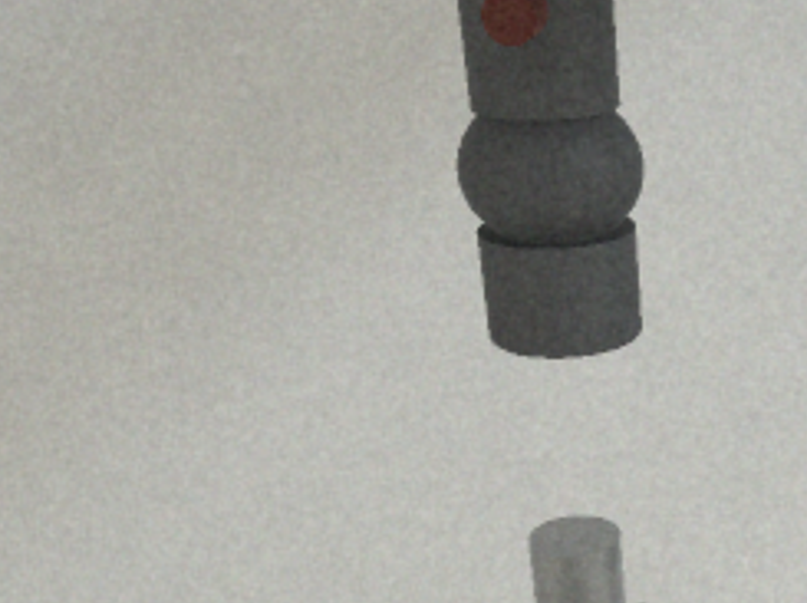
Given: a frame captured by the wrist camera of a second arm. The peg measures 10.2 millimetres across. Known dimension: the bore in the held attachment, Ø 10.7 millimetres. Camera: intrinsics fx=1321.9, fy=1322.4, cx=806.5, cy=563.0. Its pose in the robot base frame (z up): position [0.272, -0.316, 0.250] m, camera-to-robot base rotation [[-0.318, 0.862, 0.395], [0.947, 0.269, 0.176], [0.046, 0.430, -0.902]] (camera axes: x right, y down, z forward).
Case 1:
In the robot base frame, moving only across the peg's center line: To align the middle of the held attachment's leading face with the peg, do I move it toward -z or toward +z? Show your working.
Move to the right ≈ -1.2 mm, along [-0.33, 0.93, -0.15]
Move away from the viewer ≈ -3.3 mm, along [-0.01, -0.16, -0.99]
z: -1.2 × -0.15 + -3.3 × -0.99 = 3.4 mm
=> +z
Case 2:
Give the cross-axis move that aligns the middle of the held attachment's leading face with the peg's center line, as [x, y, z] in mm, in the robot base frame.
[0.4, -0.6, 3.5]
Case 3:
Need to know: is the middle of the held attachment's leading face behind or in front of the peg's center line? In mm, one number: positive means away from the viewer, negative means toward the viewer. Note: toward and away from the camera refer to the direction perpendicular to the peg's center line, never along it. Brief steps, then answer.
Leading end at (566,333), peg at (574,536)
Gap along the axis ≈ 22.3 mm
Pushed straight on, it lands at (583,521)
Its miss has a component of 13.4 px away from the viewer
Scale that way ≈ 4.02 px/mm
Offset = 13.4 / 4.02 = 3.3 mm
=> 3.3
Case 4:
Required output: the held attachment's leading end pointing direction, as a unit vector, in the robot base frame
[0.95, 0.32, -0.06]
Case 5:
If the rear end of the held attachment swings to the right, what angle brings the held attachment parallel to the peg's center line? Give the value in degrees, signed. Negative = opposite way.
0
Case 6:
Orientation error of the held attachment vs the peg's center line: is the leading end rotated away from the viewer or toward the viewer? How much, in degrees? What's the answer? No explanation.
0°
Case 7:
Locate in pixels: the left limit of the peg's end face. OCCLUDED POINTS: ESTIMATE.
(528,540)
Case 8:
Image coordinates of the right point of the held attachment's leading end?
(642,328)
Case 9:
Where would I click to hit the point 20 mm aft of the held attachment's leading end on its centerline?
(548,138)
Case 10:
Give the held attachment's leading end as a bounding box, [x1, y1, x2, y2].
[489, 309, 642, 359]
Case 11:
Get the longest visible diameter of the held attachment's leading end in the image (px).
153
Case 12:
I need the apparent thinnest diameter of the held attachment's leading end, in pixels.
49
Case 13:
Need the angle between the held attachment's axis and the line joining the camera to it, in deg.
71
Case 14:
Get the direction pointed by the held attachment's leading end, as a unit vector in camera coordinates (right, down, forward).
[0.00, 0.88, 0.48]
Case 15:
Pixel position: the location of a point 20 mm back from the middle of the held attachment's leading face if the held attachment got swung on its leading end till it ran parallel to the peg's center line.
(548,138)
